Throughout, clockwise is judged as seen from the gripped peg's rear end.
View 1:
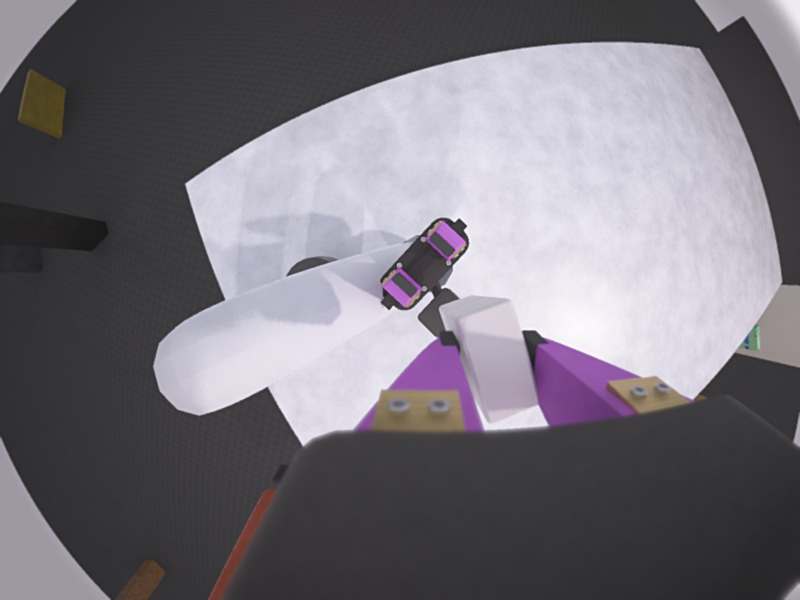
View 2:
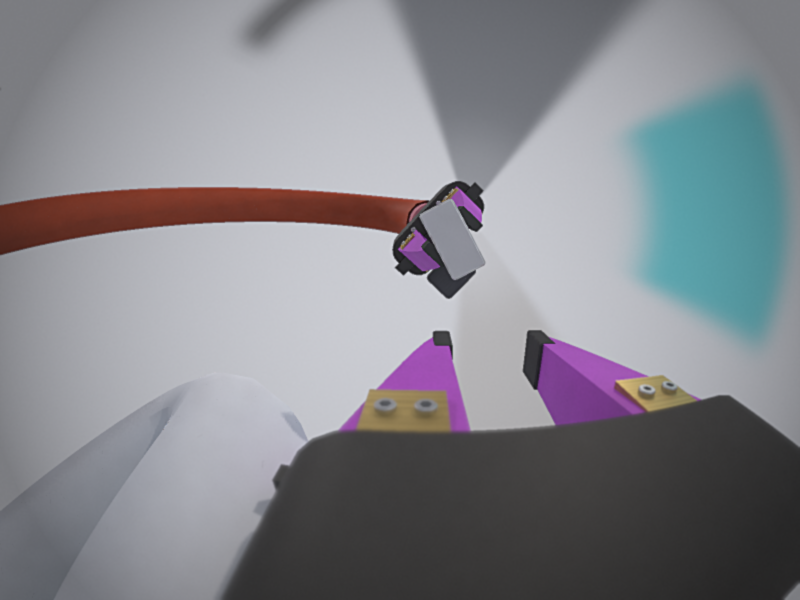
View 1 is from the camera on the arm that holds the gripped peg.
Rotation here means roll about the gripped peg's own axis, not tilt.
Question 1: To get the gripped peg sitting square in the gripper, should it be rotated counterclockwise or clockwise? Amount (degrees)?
clockwise, 19°
